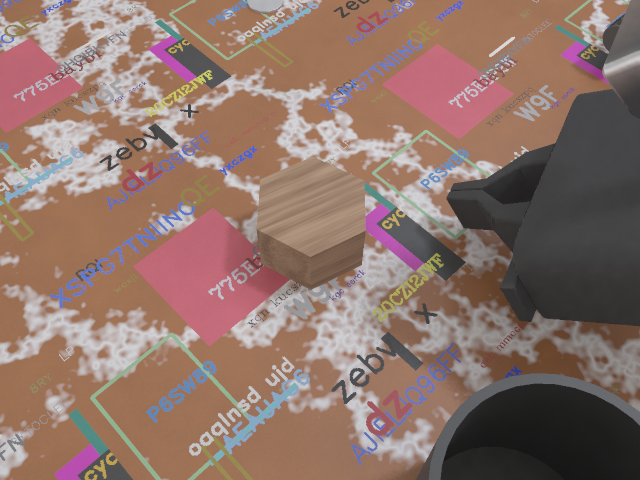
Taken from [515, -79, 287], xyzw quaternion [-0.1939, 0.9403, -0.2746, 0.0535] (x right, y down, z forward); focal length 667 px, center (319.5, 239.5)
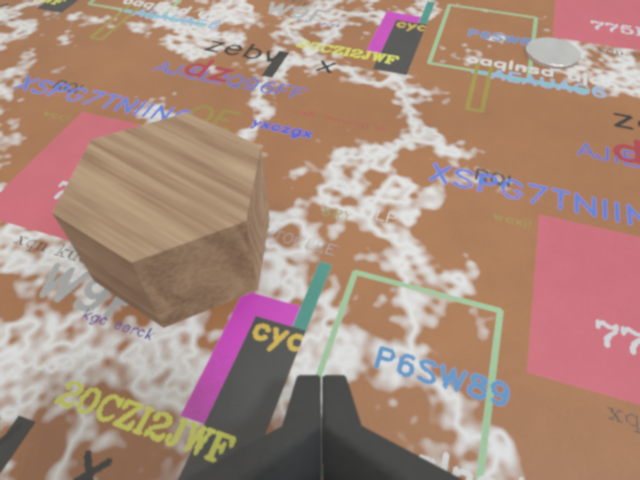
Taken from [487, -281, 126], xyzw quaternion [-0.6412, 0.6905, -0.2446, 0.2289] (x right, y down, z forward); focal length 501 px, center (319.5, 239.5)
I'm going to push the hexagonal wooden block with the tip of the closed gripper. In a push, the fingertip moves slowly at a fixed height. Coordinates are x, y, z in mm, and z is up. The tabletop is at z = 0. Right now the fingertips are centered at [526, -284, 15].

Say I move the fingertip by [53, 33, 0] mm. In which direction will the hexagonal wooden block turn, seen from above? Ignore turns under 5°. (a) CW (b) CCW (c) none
c

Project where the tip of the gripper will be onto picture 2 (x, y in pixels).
[190, 242]

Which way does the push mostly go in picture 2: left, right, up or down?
up

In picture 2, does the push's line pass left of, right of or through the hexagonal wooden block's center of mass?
Through it

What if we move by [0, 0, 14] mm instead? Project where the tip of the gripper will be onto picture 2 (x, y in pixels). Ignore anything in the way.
[321, 395]
